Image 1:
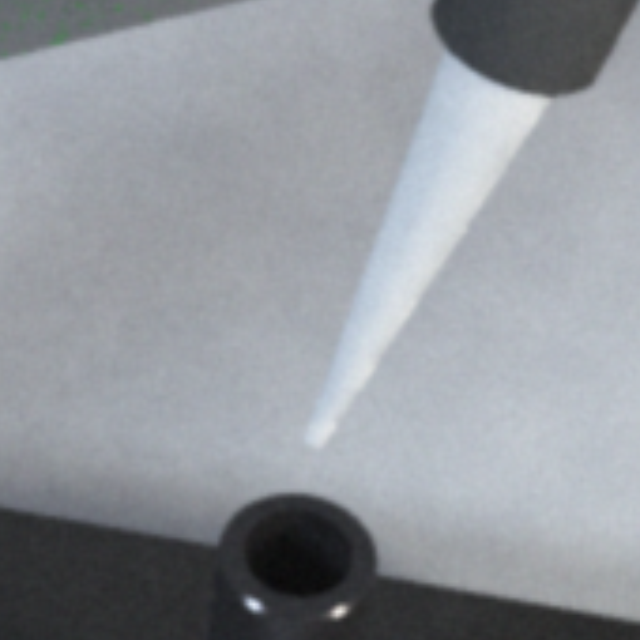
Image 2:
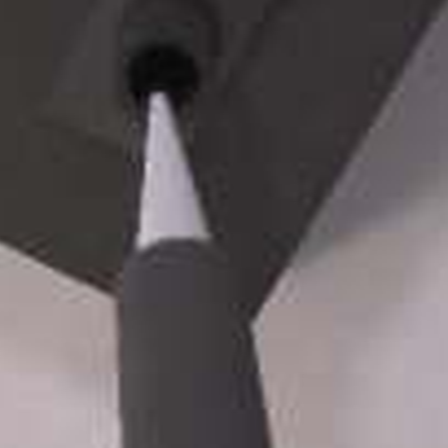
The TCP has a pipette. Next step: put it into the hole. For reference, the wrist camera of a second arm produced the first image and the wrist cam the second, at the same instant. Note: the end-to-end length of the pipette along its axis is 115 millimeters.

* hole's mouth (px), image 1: (298, 553)
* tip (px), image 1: (314, 440)
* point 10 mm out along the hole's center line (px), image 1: (307, 500)
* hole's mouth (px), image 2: (163, 79)
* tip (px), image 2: (158, 99)
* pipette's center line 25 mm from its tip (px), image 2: (168, 184)
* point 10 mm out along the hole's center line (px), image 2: (162, 90)
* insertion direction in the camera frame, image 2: [0.00, -0.46, 0.89]
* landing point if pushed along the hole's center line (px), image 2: (162, 76)
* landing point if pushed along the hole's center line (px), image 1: (294, 556)
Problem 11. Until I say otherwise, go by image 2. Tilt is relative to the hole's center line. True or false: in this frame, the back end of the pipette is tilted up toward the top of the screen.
False
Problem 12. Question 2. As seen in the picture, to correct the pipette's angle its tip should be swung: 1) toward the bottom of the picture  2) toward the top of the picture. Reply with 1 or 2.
1
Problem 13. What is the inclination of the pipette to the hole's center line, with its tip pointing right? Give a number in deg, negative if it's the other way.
-4.2
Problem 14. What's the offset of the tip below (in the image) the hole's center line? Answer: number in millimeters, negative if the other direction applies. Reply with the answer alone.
-0.6
